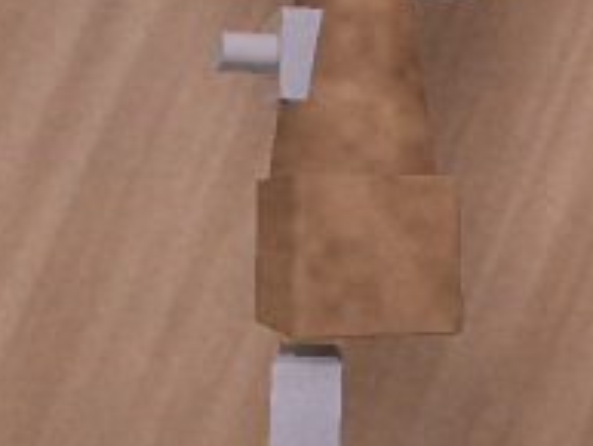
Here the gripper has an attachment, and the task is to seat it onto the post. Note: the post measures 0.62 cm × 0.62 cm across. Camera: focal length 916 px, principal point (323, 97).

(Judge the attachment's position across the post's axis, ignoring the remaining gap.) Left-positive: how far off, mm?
-4.1 mm
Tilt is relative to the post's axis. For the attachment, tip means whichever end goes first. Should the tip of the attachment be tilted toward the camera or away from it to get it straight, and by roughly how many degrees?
Away from the camera, 5°
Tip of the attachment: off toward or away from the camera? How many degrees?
Toward, 5°
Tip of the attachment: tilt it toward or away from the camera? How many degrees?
Away, 5°
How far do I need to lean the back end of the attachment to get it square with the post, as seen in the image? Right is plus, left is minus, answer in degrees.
2°
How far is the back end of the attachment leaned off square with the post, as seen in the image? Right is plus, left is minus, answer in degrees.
-2°
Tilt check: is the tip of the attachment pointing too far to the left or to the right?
right
